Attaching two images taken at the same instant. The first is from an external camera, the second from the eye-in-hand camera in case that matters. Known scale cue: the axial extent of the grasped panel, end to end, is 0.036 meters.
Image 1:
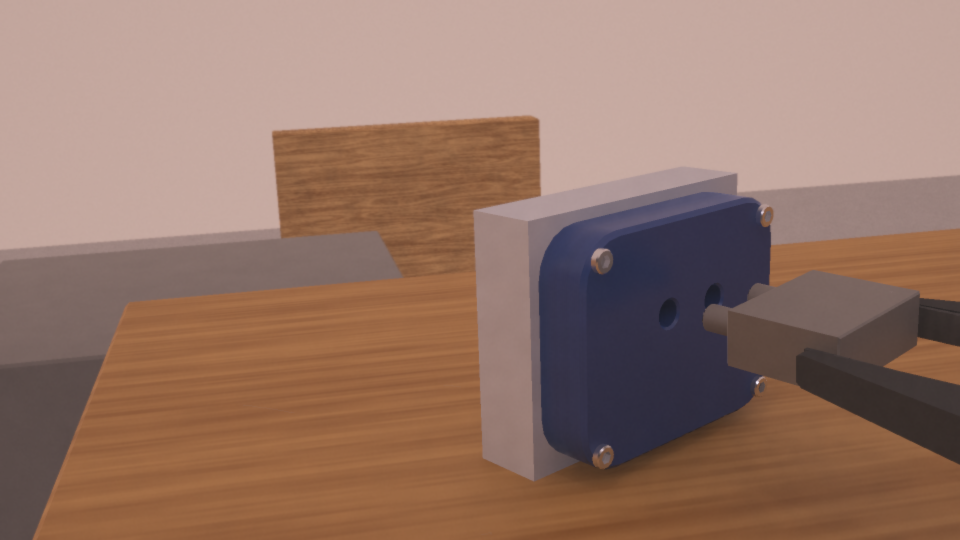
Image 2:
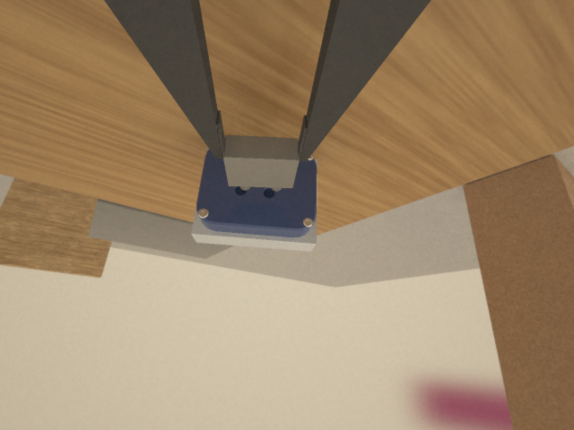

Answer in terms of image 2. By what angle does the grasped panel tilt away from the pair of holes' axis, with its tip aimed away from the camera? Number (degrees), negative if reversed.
-0.7
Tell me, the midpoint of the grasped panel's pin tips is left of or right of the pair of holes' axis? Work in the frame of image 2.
right
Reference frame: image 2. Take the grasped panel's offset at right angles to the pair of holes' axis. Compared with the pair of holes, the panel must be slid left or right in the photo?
Left
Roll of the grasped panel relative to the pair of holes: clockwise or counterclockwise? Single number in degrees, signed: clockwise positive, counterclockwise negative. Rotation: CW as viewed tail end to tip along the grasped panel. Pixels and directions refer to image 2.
-3.6
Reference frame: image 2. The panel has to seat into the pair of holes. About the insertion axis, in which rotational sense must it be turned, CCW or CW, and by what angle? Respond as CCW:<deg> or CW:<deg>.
CW:3.6
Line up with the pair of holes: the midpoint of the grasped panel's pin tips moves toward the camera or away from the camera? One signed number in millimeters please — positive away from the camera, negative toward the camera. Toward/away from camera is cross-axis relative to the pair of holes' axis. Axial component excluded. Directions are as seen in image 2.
3.7
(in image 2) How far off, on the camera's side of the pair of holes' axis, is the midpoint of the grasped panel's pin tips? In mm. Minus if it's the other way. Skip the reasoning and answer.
3.7
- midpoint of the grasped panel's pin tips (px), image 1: (731, 306)
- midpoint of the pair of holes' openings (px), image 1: (692, 306)
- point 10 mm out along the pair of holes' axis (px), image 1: (726, 314)
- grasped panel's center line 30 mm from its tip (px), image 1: (852, 335)
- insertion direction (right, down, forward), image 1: [-0.66, -0.17, 0.73]
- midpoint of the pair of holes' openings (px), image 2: (255, 191)
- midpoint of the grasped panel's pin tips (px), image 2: (260, 186)
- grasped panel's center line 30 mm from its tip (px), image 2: (261, 155)
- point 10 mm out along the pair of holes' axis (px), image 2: (255, 183)
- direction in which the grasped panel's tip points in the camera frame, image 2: [-0.10, 0.39, 0.92]
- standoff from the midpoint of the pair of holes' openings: 13.9 mm
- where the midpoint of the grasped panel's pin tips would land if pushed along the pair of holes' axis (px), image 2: (260, 196)
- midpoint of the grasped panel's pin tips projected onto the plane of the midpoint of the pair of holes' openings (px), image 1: (683, 294)
